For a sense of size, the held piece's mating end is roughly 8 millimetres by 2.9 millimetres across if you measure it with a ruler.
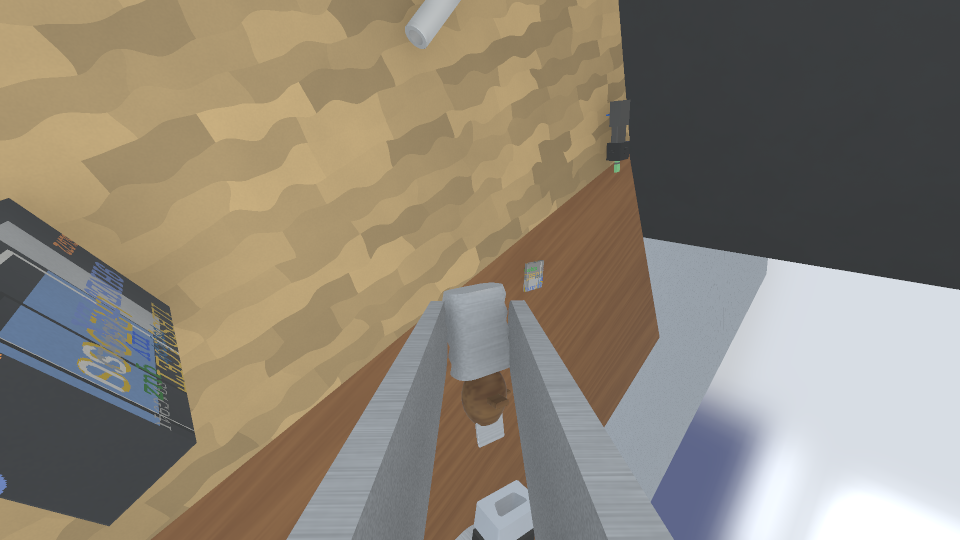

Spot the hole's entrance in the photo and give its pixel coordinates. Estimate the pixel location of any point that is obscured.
(509, 502)
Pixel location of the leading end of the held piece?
(489, 439)
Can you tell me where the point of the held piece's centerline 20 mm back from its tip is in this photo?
(481, 366)
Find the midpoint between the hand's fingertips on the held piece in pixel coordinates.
(477, 325)
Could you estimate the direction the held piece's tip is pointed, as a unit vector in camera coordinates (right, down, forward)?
[0.10, 0.99, 0.12]
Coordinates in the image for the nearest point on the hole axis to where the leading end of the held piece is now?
(514, 468)
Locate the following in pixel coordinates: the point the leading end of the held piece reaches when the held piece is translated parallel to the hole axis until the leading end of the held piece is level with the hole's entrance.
(484, 471)
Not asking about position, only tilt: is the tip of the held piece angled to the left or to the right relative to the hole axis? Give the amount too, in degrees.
right, 13 degrees
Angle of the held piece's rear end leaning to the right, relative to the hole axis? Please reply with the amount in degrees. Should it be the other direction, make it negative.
-13
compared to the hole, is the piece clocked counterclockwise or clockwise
clockwise
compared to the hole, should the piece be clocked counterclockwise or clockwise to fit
counterclockwise
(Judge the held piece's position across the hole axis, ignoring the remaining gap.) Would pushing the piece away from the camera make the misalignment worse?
Yes
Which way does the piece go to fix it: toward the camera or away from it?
Toward the camera, 8.3 mm.
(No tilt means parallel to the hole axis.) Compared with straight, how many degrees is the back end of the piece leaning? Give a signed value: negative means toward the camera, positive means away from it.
+4°
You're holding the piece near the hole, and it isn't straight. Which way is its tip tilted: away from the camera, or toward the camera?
toward
